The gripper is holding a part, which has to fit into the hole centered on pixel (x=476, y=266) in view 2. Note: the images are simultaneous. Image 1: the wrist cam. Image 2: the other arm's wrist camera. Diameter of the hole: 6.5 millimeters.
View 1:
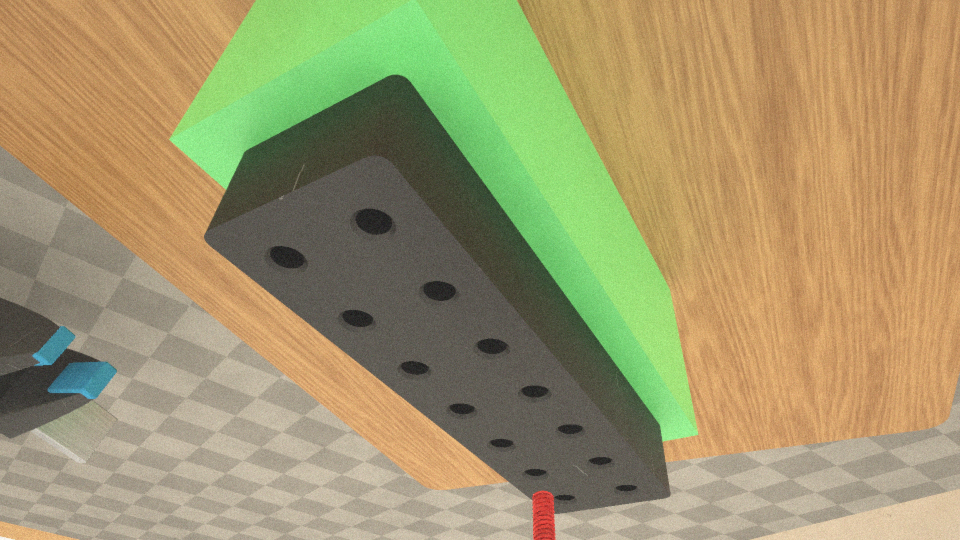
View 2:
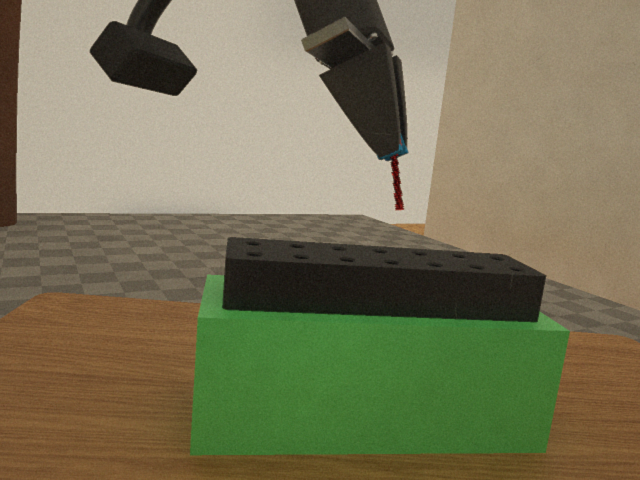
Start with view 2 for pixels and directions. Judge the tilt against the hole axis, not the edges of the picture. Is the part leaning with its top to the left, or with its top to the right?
Top to the left
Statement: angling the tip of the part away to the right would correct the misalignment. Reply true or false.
false
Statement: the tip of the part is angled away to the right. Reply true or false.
true
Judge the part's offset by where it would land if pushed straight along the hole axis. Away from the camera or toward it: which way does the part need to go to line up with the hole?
toward
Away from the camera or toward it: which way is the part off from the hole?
away
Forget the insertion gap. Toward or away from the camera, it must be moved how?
Toward the camera
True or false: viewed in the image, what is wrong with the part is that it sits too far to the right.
False
